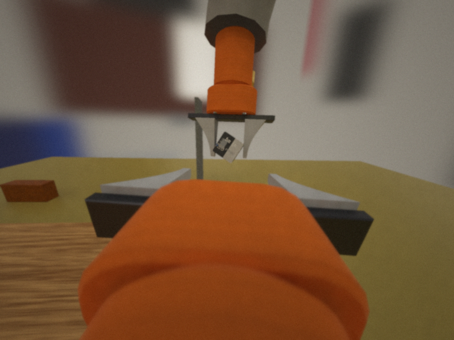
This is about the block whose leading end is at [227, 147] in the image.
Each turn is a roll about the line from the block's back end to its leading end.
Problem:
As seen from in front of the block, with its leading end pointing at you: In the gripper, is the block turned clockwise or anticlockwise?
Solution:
clockwise
